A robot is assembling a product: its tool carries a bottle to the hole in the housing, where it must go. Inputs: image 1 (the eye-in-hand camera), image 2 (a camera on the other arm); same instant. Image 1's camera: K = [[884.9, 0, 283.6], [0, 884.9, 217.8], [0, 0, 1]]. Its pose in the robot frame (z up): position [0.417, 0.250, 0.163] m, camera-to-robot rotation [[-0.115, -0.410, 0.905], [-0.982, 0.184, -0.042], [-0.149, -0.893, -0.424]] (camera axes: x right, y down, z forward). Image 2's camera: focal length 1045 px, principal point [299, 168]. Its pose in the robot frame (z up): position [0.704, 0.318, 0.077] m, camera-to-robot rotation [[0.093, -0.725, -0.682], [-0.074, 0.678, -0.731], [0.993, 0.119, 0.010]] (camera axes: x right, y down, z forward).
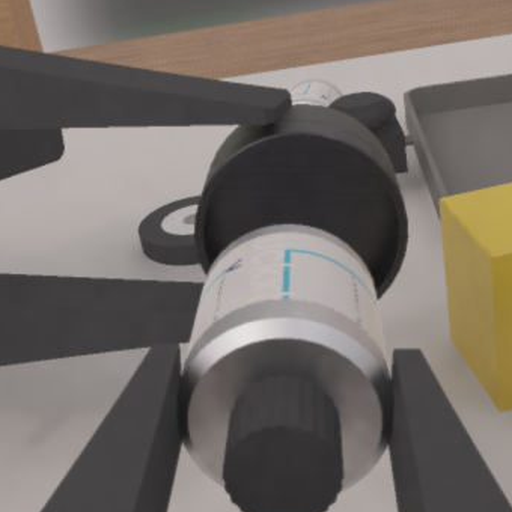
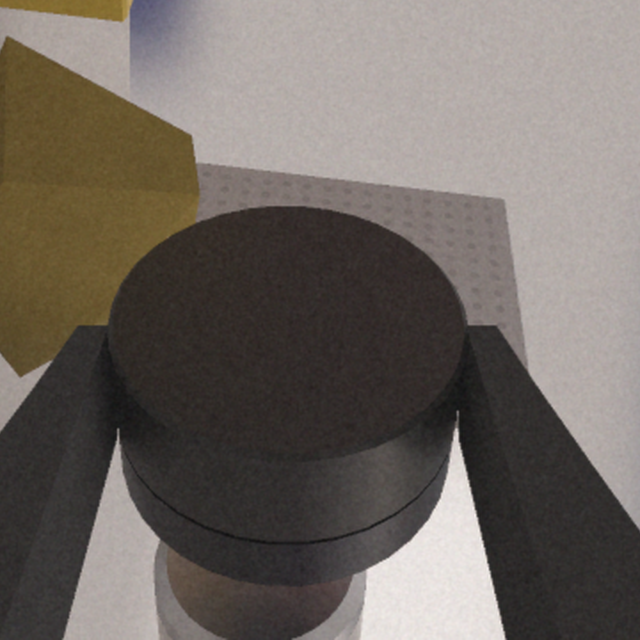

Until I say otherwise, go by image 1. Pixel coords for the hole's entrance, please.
[301, 236]
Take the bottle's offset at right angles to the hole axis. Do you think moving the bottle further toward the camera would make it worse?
No
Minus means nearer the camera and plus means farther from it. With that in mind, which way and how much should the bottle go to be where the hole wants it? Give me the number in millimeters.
-3.5 mm
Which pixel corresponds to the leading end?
[289, 300]
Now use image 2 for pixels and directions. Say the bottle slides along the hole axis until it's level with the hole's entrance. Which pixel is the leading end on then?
[261, 454]
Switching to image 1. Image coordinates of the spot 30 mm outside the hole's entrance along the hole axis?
[300, 301]
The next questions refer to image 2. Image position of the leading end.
[260, 555]
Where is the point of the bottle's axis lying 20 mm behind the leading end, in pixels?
[260, 630]
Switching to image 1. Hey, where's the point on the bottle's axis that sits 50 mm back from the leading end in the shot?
[283, 471]
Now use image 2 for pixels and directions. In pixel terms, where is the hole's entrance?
[285, 441]
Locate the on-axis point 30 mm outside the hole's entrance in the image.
[282, 569]
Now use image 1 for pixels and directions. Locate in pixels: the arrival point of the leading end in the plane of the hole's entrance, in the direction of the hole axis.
[290, 251]
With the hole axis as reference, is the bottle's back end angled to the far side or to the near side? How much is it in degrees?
0°
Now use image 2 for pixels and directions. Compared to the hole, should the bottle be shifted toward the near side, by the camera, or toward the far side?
Toward the far side, 2.4 mm.
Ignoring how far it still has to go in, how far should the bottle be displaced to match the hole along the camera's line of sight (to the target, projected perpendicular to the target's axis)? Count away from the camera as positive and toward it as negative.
+2.4 mm
